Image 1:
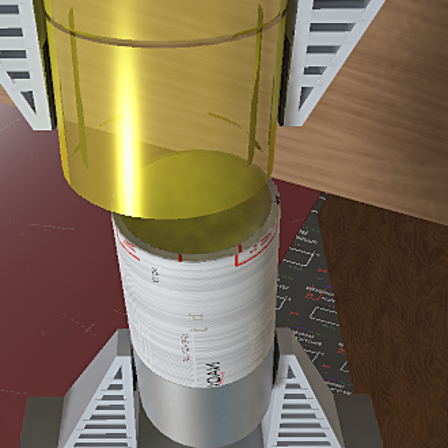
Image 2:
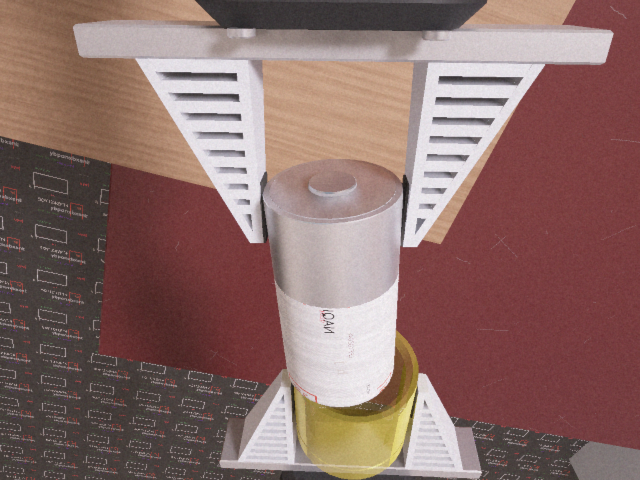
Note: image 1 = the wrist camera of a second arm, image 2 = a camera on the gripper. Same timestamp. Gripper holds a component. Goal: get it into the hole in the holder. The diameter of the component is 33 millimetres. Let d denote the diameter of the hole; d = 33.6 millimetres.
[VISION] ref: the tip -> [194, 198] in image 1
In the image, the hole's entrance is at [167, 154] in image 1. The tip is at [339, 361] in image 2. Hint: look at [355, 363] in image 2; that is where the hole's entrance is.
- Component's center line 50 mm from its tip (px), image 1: [203, 356]
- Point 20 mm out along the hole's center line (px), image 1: [168, 235]
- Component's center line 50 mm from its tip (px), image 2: [334, 225]
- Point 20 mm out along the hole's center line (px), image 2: [358, 323]
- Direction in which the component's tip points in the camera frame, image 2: [0.05, 0.83, 0.56]
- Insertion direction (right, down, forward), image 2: [0.00, 0.78, 0.63]
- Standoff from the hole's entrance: 7 mm
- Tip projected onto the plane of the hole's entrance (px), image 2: [339, 375]
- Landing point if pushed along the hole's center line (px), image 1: [195, 167]

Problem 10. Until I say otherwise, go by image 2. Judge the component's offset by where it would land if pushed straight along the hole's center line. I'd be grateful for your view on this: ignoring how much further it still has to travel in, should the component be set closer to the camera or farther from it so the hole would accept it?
farther

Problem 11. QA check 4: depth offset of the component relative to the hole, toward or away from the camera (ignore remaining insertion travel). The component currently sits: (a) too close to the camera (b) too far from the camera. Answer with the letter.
a

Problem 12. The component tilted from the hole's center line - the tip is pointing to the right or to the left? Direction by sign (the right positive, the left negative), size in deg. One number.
3

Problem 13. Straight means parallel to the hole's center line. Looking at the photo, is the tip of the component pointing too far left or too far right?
It's pointing too far right.

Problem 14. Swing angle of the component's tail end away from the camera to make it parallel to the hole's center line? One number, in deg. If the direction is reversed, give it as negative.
-5

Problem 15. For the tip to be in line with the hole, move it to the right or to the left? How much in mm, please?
Right, 5 mm
